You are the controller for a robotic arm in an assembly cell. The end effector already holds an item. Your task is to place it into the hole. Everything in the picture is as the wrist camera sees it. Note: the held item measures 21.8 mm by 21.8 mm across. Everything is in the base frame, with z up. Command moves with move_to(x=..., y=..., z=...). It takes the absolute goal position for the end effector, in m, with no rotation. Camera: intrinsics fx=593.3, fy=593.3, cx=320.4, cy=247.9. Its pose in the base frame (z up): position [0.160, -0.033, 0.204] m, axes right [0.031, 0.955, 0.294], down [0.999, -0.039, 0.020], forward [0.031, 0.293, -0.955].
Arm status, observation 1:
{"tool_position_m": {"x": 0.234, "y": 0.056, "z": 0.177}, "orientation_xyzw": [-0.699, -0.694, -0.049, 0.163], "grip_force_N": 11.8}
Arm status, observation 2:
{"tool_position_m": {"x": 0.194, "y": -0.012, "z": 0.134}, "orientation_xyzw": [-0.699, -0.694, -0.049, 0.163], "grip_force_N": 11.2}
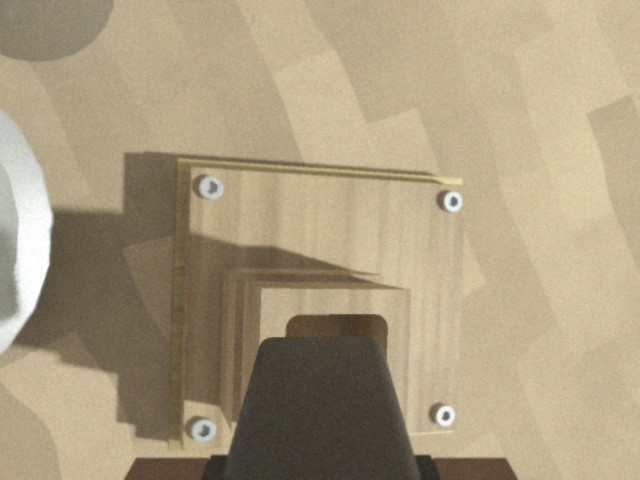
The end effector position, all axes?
{"x": 0.194, "y": -0.012, "z": 0.134}
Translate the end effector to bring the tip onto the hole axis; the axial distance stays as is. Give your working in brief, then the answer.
Now at {"x": 0.194, "y": -0.012, "z": 0.134}
Move by {"x": 0.000, "y": 0.009, "z": 0.000}
x: 0.194 + 0.000 = 0.194
y: -0.012 + 0.009 = -0.003
z: 0.134 + 0.000 = 0.134
So: move_to(x=0.194, y=-0.003, z=0.134)
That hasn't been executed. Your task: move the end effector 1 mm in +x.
move_to(x=0.195, y=-0.012, z=0.134)
